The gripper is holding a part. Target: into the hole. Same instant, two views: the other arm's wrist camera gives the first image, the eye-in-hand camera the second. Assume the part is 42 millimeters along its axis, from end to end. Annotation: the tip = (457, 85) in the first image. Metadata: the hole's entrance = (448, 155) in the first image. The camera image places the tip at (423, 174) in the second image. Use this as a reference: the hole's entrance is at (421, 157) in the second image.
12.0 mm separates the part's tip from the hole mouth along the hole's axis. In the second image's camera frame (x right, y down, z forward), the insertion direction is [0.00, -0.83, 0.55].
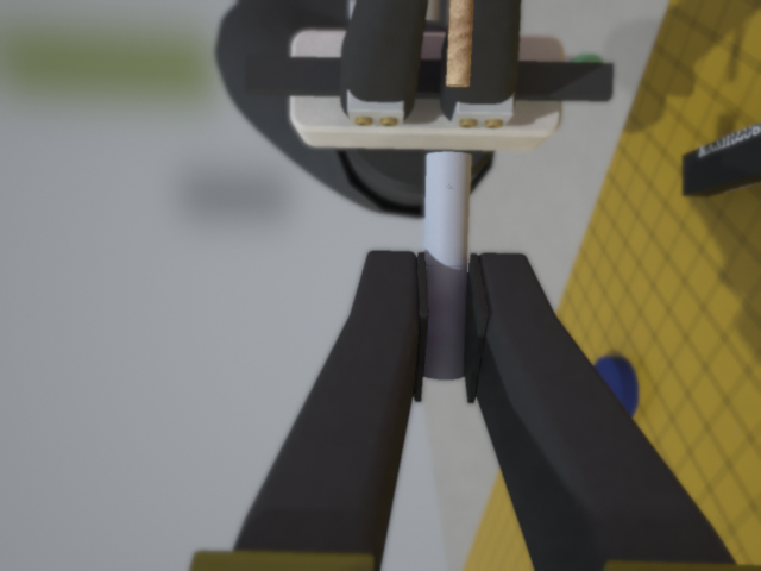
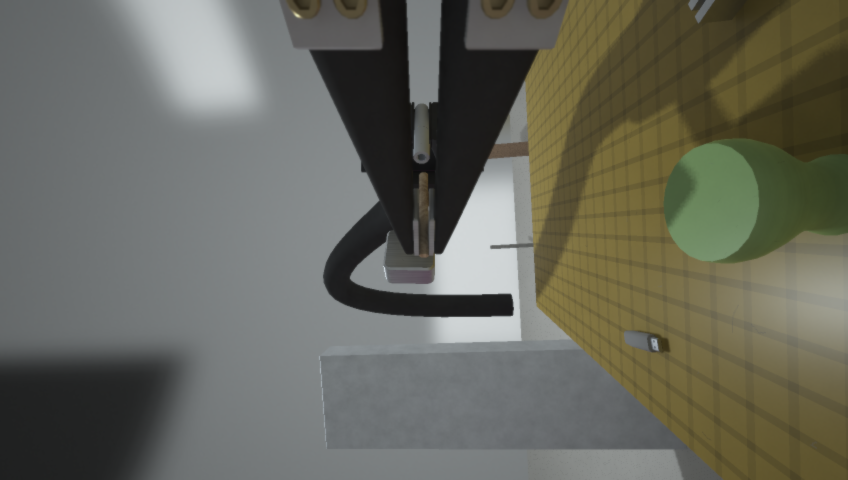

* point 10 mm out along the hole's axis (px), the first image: (450, 97)
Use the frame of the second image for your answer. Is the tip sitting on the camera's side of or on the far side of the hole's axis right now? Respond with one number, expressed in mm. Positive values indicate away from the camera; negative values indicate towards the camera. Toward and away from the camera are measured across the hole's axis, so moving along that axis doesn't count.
0.0
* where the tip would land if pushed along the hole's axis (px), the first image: (455, 155)
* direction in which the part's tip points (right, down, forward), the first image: [-0.02, 0.97, 0.23]
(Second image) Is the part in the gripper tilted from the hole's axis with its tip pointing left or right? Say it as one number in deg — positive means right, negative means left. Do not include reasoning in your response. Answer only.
0
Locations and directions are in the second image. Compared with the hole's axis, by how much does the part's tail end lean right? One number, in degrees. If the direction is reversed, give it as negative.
0
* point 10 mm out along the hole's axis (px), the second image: (421, 171)
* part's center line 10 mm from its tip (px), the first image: (460, 23)
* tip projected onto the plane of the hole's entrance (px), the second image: (423, 157)
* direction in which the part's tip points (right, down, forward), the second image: [0.00, -0.90, 0.43]
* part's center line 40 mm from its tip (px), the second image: (424, 252)
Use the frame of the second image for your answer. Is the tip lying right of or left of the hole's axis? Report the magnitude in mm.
right, 1.2 mm
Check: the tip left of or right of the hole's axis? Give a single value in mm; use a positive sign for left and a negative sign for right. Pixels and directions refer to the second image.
-1.2
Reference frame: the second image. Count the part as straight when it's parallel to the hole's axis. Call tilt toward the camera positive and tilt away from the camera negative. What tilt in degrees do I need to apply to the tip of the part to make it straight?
-8°
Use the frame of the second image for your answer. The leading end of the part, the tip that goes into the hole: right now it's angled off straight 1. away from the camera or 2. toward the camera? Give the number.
2
